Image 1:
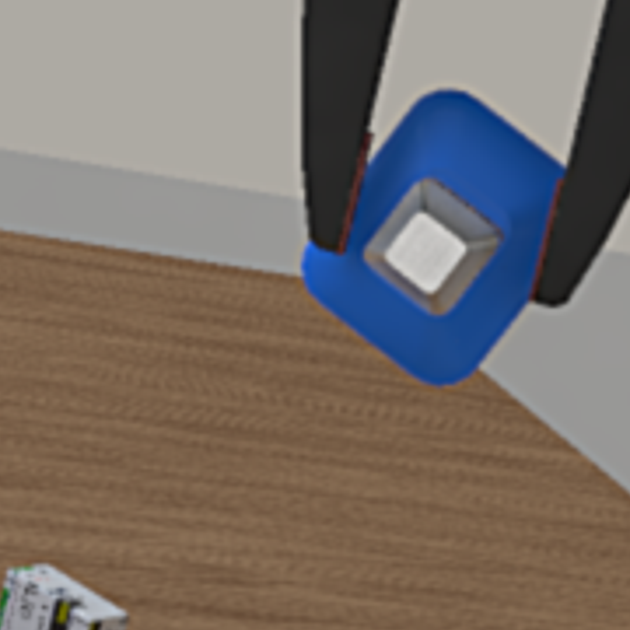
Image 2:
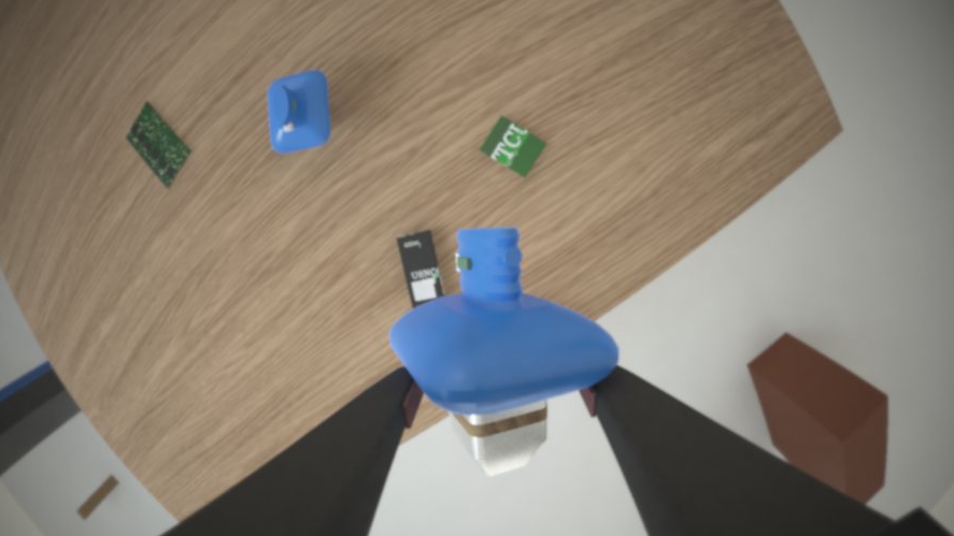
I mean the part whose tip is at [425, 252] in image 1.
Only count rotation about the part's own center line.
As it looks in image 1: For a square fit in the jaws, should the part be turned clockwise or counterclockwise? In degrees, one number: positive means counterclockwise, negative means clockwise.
24
